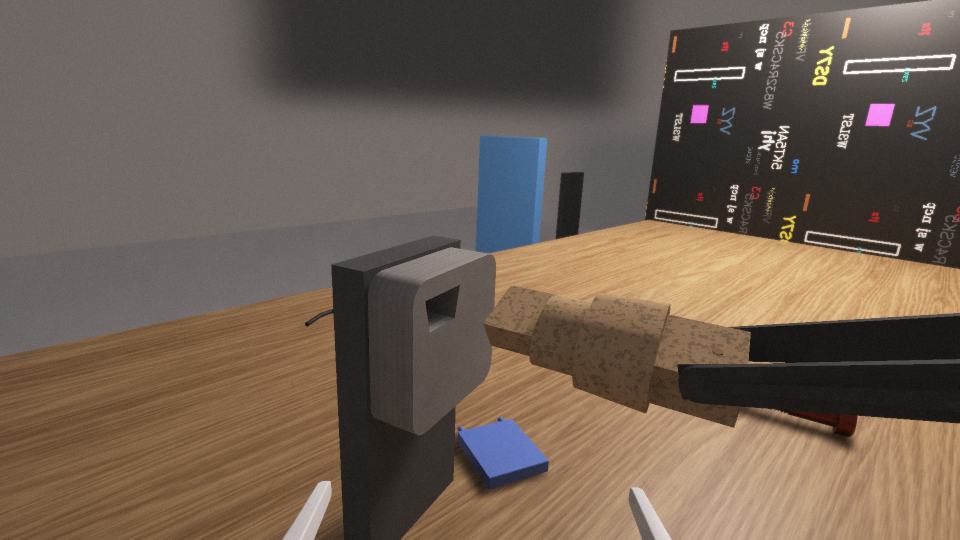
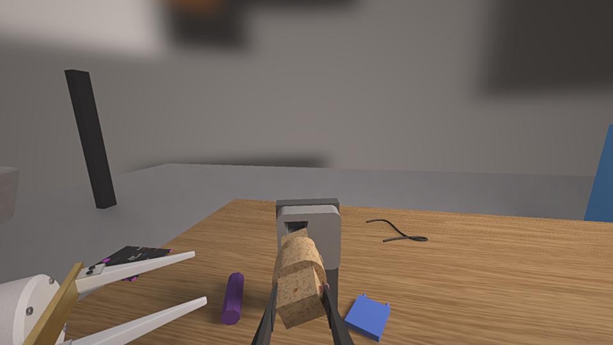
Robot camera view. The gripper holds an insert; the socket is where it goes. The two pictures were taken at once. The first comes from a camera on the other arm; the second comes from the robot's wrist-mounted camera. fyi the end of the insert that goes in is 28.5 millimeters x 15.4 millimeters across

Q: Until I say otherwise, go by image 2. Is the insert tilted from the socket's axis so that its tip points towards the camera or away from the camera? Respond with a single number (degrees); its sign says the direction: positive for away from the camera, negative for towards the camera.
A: -1
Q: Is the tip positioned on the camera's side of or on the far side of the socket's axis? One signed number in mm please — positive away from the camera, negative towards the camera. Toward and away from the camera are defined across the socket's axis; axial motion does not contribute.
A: -2.6
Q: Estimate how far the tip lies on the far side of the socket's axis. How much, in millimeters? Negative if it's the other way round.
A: -2.6
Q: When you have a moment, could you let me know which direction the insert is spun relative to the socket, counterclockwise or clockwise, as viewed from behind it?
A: Counterclockwise
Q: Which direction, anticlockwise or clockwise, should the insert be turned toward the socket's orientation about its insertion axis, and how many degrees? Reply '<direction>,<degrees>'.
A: clockwise,20
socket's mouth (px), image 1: [443, 308]
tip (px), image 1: [498, 317]
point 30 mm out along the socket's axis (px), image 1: [499, 322]
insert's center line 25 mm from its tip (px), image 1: [552, 330]
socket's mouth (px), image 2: [296, 227]
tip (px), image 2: [296, 237]
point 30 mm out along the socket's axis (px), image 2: [296, 240]
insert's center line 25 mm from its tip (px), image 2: [297, 251]
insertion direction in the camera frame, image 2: [-0.05, -0.23, 0.97]
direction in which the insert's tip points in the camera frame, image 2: [-0.08, -0.25, 0.97]
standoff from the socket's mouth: 29.1 mm
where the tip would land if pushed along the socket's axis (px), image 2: [296, 225]
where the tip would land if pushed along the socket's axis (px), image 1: [443, 303]
